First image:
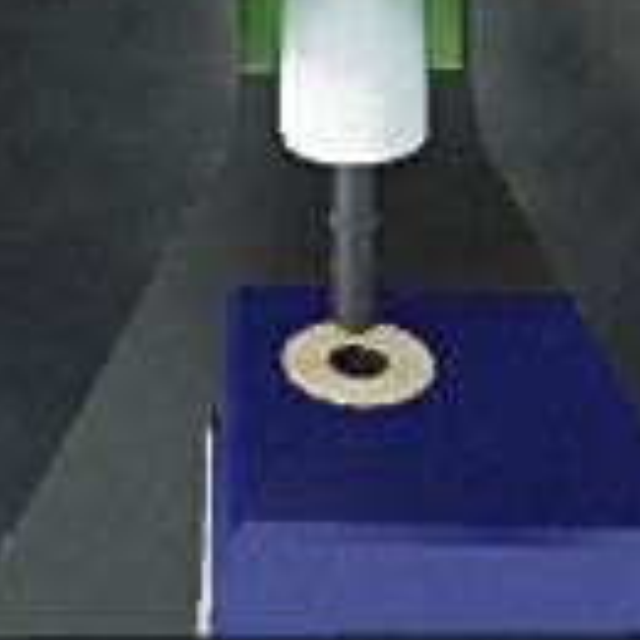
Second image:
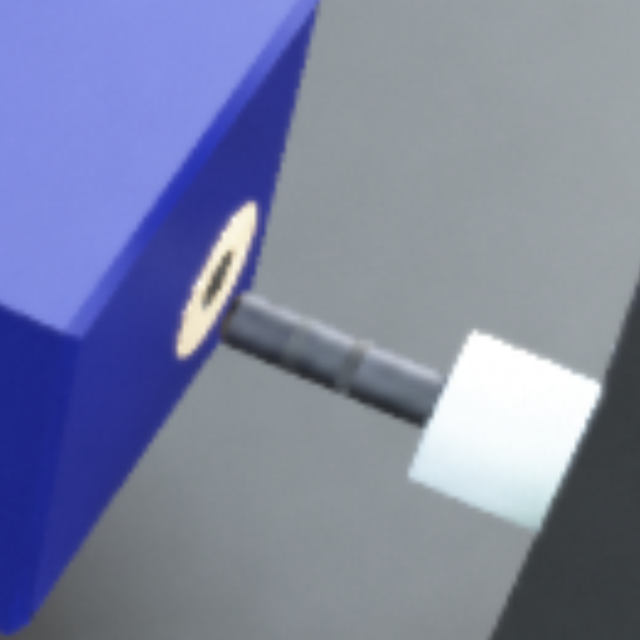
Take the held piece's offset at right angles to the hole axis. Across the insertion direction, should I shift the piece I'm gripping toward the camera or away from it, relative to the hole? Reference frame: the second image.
I should shift it toward the camera.
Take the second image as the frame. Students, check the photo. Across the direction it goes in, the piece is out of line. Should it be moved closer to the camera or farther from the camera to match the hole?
Closer
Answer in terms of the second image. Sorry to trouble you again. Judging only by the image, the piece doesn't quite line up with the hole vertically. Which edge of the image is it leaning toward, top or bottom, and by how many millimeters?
Bottom, 1.6 mm
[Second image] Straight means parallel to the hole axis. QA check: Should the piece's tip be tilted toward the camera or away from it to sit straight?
The tip should be tilted 5° away from the camera.
